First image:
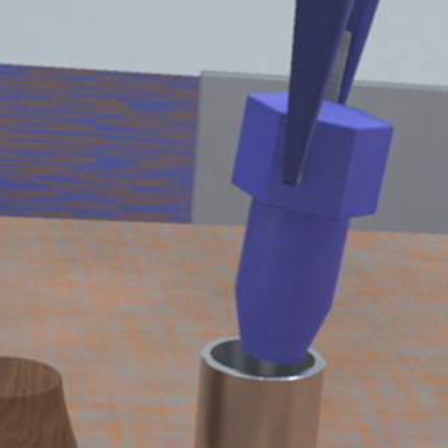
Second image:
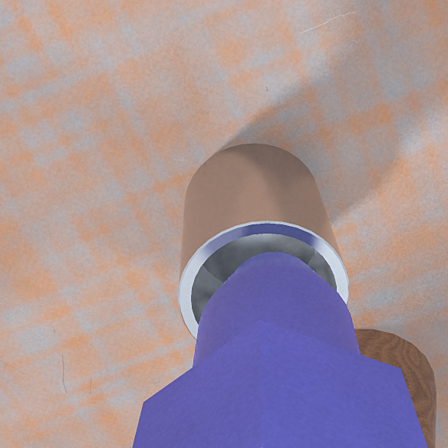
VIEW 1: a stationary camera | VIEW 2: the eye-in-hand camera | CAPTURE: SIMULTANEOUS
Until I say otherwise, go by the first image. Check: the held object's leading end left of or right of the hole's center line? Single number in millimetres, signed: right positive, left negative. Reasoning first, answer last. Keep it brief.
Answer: Tip at [271, 352], hole at [263, 356]
Gap along the axis ≈ 2.4 mm
Pushed straight in, it lands at [271, 359]
Its miss has a component of 8.3 px right
Scale that way ≈ 3.27 px/mm
Offset = 8.3 / 3.27 = 2.5 mm
Answer: 2.5
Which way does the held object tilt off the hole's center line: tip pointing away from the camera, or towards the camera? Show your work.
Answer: If it were straight, the held object would be seen about 70° from end-on
It's seen about 73° from end-on
Its back end leans 73 - 70 = 3° away from the camera, so its tip points towards the camera
Answer: Towards
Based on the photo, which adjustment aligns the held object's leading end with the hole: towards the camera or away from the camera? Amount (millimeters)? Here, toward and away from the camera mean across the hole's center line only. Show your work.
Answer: The first image: tip at [271, 352], hole at [263, 356]
The second image: tip at [273, 292], hole at [264, 298]
Let g be the gap along the axis, d the offset away from the first image's camera, and s the offset to the right in the first image
s ≈ 2.5 mm
In the first image it looks 1.4 mm out along the axis: 0.94 g + 0.34 d = 1.4
In the second image it looks 2.1 mm across the axis (right is positive): -1.0 d - 0.07 s = 2.1
Solving: g = 2.3 mm, d = -2.3 mm
Answer: Away, 2.3 mm
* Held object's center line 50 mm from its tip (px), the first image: [303, 194]
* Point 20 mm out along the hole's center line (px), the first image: [268, 294]
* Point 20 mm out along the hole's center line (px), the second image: [271, 355]
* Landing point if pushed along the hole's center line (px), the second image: [272, 286]
